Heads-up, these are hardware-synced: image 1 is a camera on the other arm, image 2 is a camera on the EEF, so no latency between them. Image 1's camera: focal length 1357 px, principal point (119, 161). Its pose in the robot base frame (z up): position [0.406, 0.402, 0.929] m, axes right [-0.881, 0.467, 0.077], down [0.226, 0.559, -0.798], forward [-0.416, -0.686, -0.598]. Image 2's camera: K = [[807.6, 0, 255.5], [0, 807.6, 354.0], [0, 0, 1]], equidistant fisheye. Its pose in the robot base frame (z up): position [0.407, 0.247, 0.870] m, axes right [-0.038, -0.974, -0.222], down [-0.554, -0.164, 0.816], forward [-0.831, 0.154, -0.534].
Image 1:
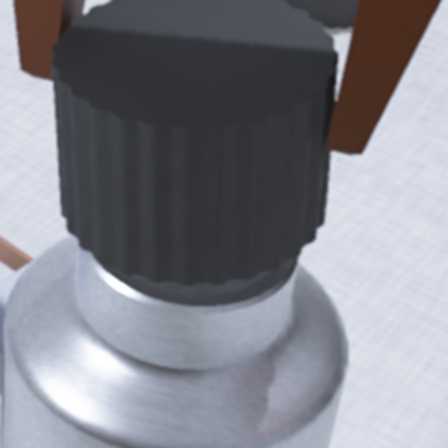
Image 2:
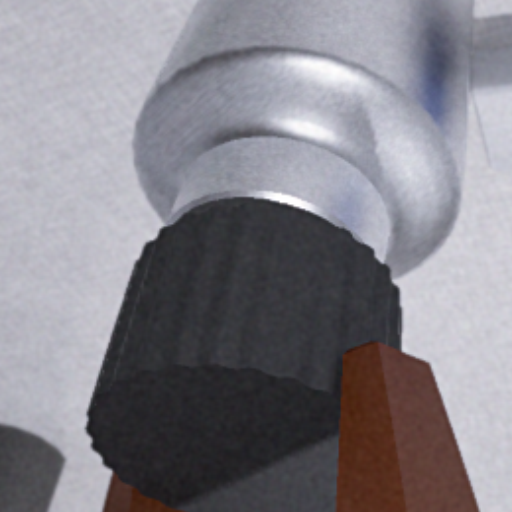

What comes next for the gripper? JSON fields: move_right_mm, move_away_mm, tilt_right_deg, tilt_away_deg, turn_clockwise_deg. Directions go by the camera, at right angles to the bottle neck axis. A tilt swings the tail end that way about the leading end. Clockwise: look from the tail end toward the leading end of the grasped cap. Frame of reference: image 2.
{"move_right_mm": -1.0, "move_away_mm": -0.1, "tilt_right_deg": -4, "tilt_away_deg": 5, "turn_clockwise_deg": 0}

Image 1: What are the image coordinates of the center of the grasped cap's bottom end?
(192, 200)

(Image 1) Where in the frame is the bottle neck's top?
(190, 234)

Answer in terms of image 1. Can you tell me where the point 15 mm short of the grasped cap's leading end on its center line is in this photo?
(193, 119)

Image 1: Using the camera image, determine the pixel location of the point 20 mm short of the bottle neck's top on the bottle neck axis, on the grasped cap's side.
(204, 131)

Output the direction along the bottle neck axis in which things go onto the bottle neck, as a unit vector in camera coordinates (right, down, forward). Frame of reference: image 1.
[-0.08, 0.80, 0.60]

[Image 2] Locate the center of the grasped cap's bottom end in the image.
(265, 306)

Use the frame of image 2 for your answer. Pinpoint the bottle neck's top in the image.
(267, 274)

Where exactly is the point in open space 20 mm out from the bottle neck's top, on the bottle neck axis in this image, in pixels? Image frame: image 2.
(237, 381)

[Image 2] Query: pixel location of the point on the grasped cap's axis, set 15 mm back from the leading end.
(250, 386)

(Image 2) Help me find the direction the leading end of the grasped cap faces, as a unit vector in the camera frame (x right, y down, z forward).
[0.14, -0.79, 0.60]

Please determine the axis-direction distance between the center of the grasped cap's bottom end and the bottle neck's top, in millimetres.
5.9

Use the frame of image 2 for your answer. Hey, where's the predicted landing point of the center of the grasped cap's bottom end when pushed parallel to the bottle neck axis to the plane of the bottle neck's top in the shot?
(273, 276)

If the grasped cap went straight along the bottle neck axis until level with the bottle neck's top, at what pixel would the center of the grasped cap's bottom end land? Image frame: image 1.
(188, 229)

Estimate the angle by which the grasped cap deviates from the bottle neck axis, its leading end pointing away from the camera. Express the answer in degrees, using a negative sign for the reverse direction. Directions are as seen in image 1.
-1.5

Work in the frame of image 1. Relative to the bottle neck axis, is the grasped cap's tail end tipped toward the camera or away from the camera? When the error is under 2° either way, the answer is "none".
none
